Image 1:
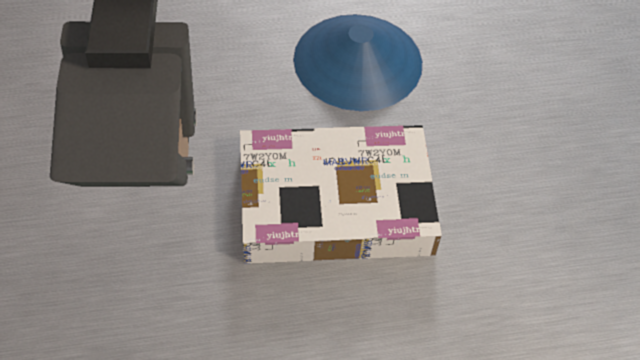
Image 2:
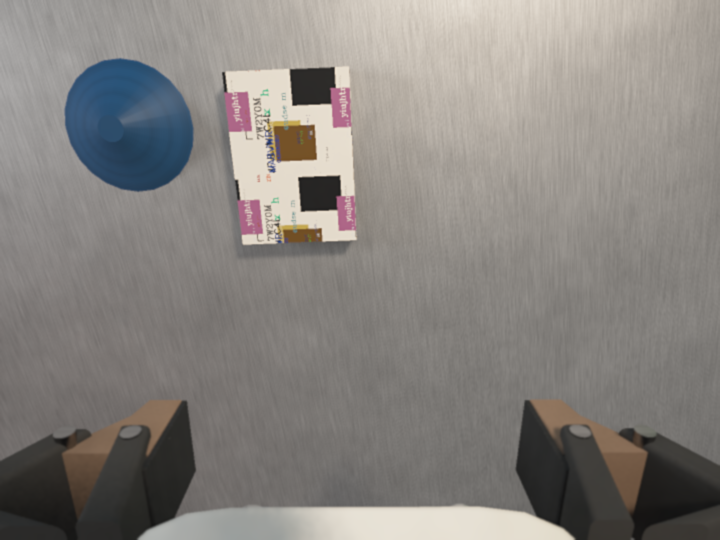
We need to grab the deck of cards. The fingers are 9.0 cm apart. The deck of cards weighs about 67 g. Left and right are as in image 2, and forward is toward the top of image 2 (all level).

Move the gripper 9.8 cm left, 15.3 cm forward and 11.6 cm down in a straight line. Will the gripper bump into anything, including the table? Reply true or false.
false
